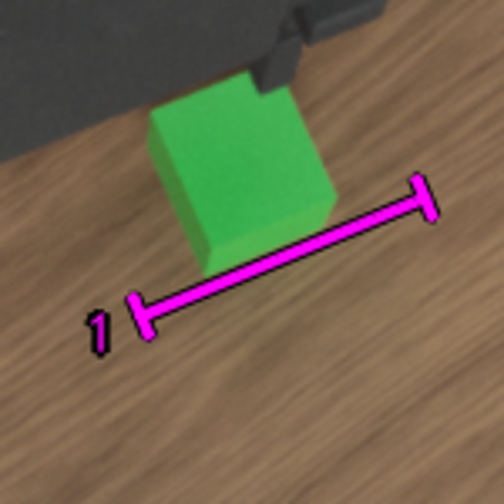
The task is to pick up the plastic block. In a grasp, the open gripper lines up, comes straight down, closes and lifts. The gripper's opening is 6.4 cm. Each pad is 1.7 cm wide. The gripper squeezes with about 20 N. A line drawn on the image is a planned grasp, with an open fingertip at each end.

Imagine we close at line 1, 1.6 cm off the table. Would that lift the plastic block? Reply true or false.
true
